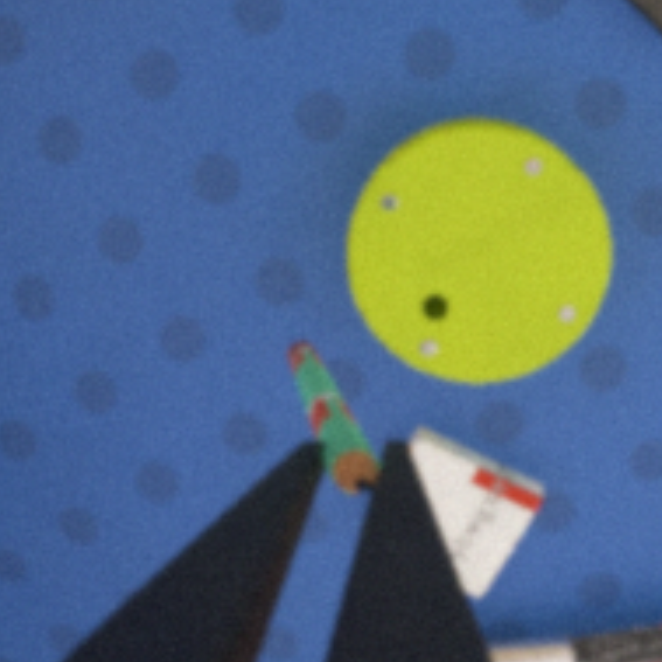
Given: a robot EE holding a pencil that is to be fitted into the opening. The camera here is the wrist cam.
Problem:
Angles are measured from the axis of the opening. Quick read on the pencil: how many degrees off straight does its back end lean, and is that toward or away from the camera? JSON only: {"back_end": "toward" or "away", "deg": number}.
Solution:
{"back_end": "toward", "deg": 13}
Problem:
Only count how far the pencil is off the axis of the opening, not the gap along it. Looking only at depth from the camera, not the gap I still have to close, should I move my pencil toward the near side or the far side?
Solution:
Toward the near side.
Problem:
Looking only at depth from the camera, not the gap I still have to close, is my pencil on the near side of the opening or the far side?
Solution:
It's on the far side.
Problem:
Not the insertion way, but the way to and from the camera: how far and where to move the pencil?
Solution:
13.2 mm closer to the camera
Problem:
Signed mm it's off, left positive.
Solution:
32.4 mm
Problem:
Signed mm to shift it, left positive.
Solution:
-32.4 mm
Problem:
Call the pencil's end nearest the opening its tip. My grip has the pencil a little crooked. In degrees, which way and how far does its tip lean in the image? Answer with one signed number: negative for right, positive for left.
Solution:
9°
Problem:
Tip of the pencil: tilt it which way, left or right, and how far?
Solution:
9° to the right
